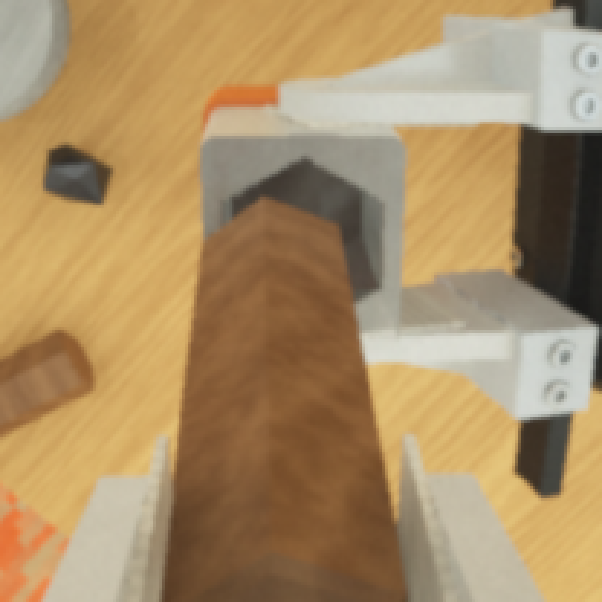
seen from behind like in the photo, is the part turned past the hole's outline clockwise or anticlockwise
anticlockwise

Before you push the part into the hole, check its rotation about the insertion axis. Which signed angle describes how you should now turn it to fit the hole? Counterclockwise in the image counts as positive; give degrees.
-7.2°

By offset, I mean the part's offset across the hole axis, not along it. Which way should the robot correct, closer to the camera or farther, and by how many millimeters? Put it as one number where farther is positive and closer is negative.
-2.6 mm

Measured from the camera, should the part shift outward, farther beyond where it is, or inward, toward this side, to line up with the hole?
Inward

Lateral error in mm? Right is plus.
-4.9 mm

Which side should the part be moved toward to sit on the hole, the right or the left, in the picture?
right

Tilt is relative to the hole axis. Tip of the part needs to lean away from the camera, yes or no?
Yes

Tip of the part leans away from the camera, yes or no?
No
